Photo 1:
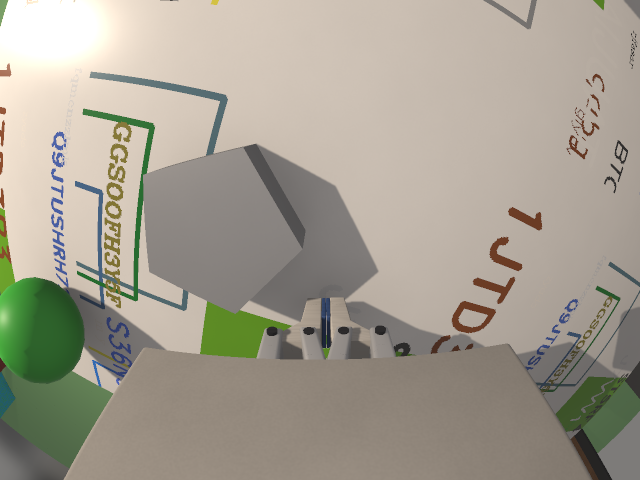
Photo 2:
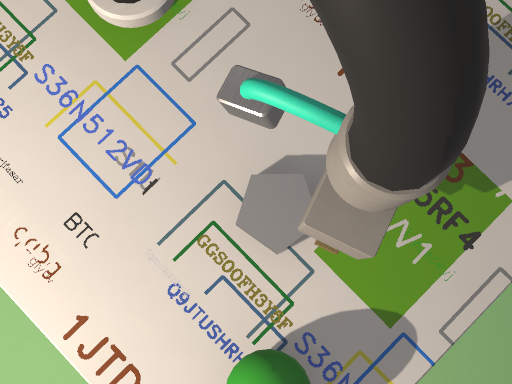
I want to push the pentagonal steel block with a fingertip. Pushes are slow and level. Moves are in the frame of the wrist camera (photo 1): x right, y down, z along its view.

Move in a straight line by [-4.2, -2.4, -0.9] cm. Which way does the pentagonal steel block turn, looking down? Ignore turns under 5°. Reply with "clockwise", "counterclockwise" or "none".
clockwise

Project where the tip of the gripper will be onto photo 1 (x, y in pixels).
[237, 268]
